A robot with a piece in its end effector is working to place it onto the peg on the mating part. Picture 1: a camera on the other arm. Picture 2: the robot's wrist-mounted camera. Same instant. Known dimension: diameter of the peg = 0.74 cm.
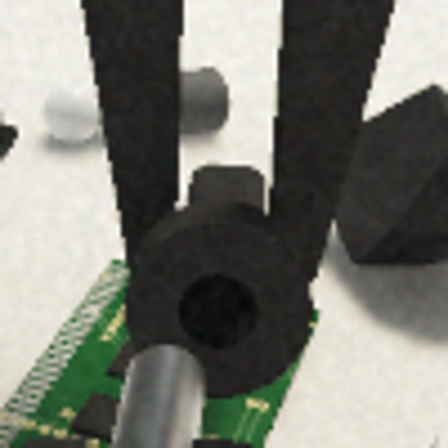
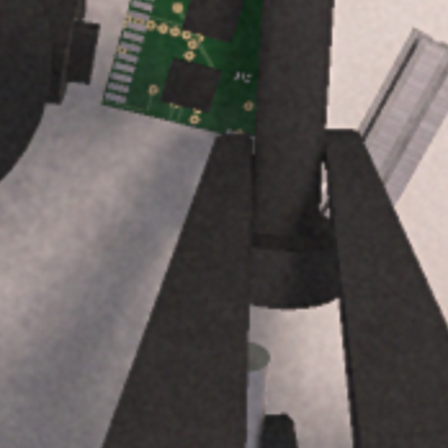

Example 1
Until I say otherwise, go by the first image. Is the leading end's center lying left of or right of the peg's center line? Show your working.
Leading end at (217, 311), peg at (166, 380)
Gap along the axis ≈ 12.7 mm
Pushed straight on, it lands at (209, 375)
Its miss has a component of 42.3 px right
Scale that way ≈ 10.8 px/mm
Offset = 42.3 / 10.8 = 3.9 mm
Answer: right
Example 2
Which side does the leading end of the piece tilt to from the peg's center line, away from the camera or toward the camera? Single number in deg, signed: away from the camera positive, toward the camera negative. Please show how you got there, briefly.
Leading end at (217, 311)
30 mm back along its center line: (224, 227)
If it were straight, that would be at (232, 194)
The difference has a component of 32.6 px away from the camera
At about 7.62 px/mm, that's 32.6 / 7.62 = 4.3 mm
Its rear end leans asin(4.3 / 30) = 8° that way, so its leading end points toward the camera
Answer: -8
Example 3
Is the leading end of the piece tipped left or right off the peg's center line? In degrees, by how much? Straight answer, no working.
right, 1 deg
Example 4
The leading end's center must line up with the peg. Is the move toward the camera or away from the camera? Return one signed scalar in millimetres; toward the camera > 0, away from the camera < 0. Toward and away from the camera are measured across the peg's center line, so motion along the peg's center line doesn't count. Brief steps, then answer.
The first image: leading end at (217, 311), peg at (166, 380)
The second image: leading end at (280, 283), peg at (245, 356)
Let g be the gap along the axis, d the offset away from the first image's camera, and s the offset to the right in the first image
s ≈ 3.9 mm
In the first image it looks 7.6 mm out along the axis: 0.51 g - 0.86 d + 0.02 s = 7.6
In the second image it looks 10.2 mm out along the axis: 0.83 g + 0.56 d + 0.08 s = 10.2
Solving: g = 12.7 mm, d = -1.2 mm
Answer: -1.2
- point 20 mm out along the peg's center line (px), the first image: (183, 283)
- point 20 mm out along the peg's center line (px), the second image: (257, 232)
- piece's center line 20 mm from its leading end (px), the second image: (289, 147)
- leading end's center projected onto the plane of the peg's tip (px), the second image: (272, 360)
